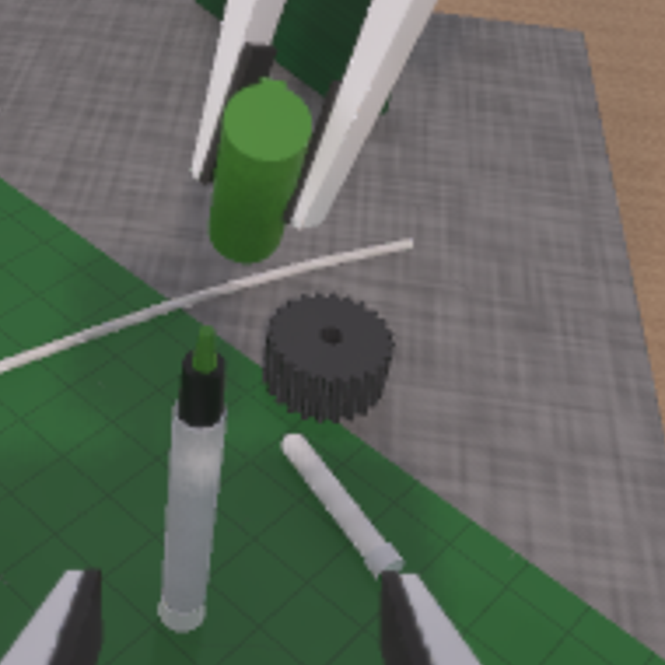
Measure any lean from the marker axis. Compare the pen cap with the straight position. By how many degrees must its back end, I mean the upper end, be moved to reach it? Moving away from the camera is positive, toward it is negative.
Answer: +23°
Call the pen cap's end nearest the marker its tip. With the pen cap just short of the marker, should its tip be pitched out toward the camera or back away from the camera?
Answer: Out toward the camera
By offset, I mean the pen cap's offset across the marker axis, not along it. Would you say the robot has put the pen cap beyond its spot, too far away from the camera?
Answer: Yes
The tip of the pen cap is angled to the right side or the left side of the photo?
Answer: It is angled to the left side.
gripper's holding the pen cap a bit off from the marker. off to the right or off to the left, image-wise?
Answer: to the right
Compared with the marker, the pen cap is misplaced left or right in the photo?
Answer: Right
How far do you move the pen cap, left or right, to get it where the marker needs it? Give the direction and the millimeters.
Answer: 6 mm left
